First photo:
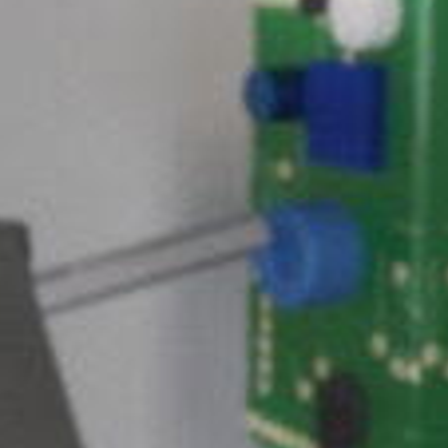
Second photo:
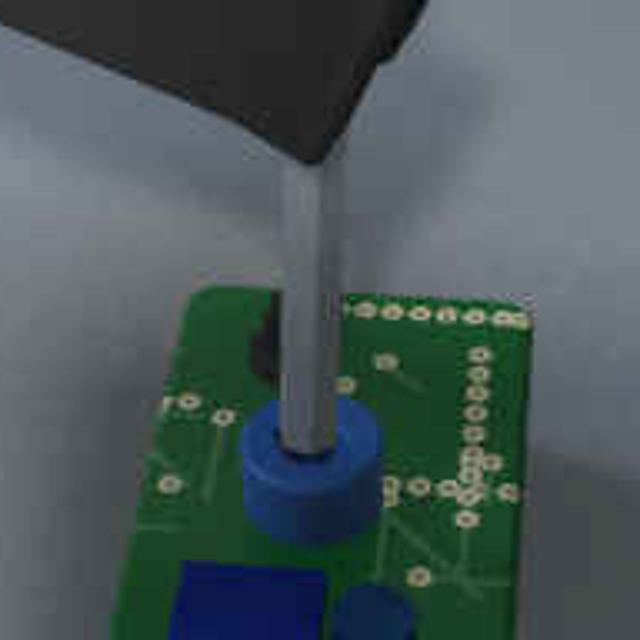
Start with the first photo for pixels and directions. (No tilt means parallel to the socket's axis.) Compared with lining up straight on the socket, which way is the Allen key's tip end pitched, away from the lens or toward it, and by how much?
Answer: Toward the lens, 4°
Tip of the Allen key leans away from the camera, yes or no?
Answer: No
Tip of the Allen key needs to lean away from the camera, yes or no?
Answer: Yes
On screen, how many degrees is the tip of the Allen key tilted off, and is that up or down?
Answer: 11°, up
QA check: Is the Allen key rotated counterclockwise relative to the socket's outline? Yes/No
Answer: No
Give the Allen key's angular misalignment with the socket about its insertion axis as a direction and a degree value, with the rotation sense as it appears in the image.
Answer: clockwise 16 deg
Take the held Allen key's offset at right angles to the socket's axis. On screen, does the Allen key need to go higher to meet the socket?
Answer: No
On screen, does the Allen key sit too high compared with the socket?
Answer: Yes
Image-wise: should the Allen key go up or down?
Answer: Down
